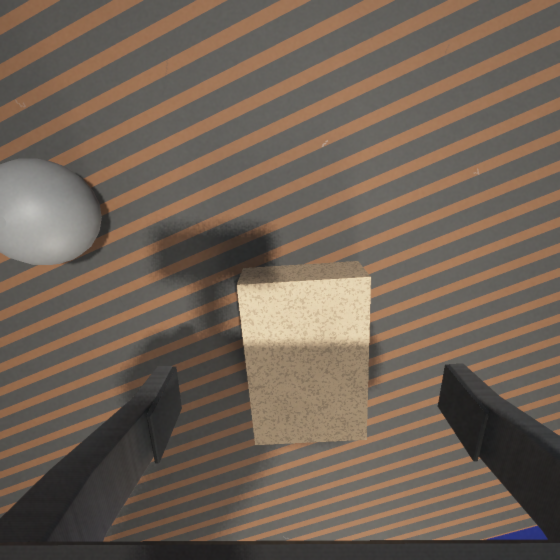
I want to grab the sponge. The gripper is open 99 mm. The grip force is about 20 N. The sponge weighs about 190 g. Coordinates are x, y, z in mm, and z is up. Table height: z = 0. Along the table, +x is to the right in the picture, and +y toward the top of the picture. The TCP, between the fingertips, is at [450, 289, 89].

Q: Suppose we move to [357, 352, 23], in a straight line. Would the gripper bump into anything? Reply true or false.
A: true
